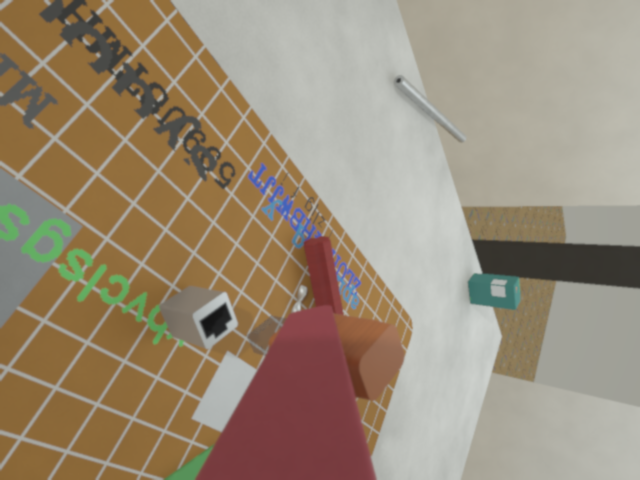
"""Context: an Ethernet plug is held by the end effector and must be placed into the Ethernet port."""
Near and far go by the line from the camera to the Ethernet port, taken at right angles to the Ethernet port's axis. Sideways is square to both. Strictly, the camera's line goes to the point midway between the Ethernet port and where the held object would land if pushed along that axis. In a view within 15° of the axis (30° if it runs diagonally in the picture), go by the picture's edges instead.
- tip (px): (262, 333)
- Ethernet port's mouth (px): (216, 320)
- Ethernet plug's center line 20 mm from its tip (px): (304, 343)
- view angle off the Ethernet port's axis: 38.9 degrees
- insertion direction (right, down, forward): [-0.77, -0.04, 0.63]
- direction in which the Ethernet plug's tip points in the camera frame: [-0.72, 0.01, 0.69]
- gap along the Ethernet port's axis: 25.4 mm
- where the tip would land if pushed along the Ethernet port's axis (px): (214, 321)
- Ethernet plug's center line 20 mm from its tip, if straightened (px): (308, 345)
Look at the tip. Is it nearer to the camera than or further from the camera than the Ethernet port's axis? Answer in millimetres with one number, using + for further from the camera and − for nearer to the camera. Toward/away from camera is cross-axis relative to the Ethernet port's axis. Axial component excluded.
-0.5
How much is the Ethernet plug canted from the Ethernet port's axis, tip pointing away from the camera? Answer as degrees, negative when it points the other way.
5.2
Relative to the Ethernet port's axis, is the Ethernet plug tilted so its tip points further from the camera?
yes
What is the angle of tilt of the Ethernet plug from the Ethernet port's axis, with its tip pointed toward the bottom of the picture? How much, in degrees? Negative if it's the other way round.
1.2
